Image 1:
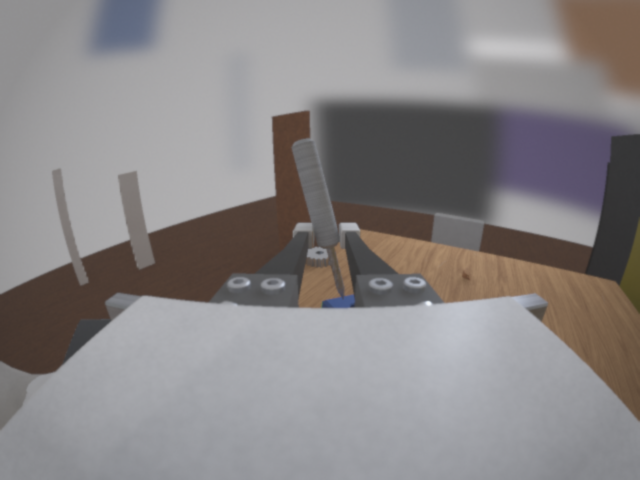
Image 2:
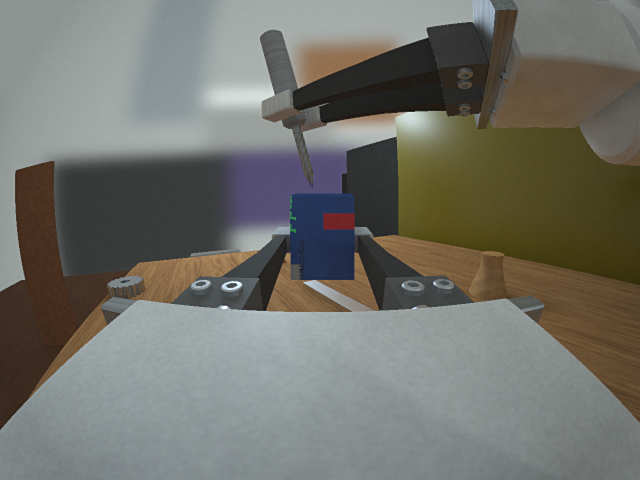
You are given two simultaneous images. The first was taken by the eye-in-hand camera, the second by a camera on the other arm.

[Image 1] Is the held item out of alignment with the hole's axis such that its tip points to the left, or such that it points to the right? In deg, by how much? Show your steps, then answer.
Tip at (343, 299)
50 mm back along its center line: (322, 215)
If it were straight, that would be at (357, 214)
The difference has a component of 35.4 px to the left
At about 1.91 px/mm, that's 35.4 / 1.91 = 18.5 mm
Its rear end leans asin(18.5 / 50) = 22° that way, so its tip points to the right
Answer: Right, 22 deg
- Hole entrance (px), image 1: (356, 307)
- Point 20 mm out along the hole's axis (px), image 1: (362, 276)
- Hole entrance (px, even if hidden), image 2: (321, 197)
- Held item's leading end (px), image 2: (312, 187)
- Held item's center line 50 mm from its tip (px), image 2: (287, 96)
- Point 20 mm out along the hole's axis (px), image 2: (321, 162)
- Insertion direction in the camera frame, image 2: [0.00, 1.00, 0.01]
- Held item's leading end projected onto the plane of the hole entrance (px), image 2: (312, 195)
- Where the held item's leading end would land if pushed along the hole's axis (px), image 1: (342, 305)
